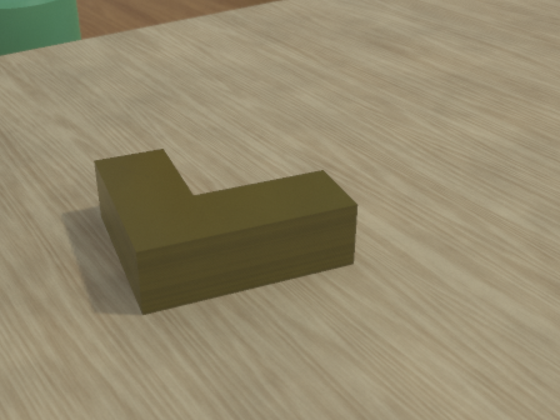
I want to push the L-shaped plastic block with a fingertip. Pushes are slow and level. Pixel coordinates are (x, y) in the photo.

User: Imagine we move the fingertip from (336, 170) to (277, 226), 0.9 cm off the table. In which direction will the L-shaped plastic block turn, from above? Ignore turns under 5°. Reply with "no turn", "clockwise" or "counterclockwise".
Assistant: clockwise
